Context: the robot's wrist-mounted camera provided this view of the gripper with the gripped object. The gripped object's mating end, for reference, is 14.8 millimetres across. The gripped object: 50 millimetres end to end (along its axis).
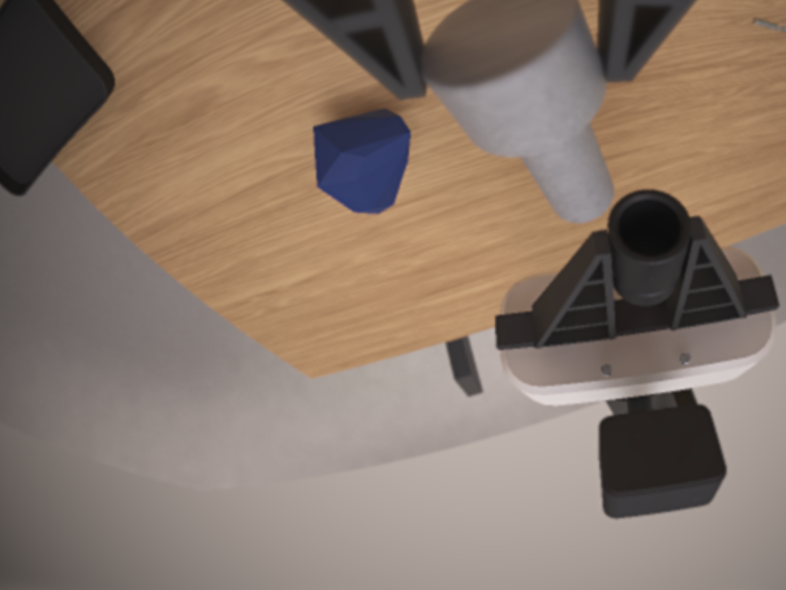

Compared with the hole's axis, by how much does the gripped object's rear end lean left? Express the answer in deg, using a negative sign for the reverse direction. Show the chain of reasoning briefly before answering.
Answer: Leading end at (584, 198)
30 mm back along its center line: (540, 112)
If it were straight, that would be at (567, 104)
The difference has a component of 27.4 px left
At about 5.69 px/mm, that's 27.4 / 5.69 = 4.8 mm
Its rear end leans asin(4.8 / 30) = 9° that way, so its leading end points right
Answer: 9
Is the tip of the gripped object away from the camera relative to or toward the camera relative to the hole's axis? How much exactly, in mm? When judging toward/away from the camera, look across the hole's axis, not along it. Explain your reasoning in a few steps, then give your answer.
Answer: Leading end at (584, 198), hole at (649, 224)
Gap along the axis ≈ 21.5 mm
Pushed straight in, it lands at (590, 241)
Its miss has a component of 16.8 px toward the camera
Scale that way ≈ 3.25 px/mm
Offset = 16.8 / 3.25 = 5.2 mm
Answer: Toward, 5.2 mm
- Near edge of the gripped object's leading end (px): (584, 219)
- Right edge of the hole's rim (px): (681, 223)
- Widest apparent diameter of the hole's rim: 63 px
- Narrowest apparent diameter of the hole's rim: 55 px
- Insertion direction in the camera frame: [0.26, 0.45, 0.85]
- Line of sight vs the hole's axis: 30 degrees
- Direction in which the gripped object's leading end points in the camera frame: [0.42, 0.41, 0.81]
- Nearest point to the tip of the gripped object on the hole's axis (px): (653, 178)
